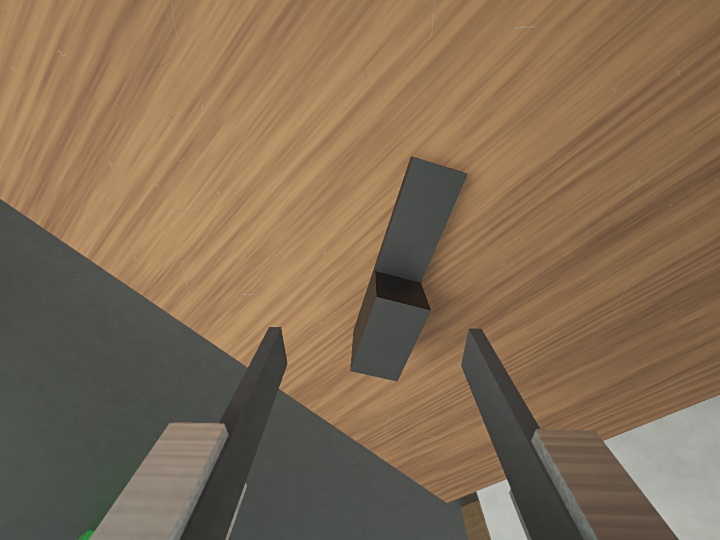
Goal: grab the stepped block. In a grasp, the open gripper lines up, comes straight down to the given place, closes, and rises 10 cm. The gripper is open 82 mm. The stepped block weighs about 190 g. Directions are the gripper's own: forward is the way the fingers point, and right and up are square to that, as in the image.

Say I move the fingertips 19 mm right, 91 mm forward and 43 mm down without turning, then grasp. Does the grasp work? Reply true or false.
true

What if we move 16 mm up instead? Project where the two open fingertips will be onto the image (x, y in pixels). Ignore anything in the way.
(280, 316) and (469, 317)

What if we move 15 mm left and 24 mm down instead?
(261, 380) and (425, 382)
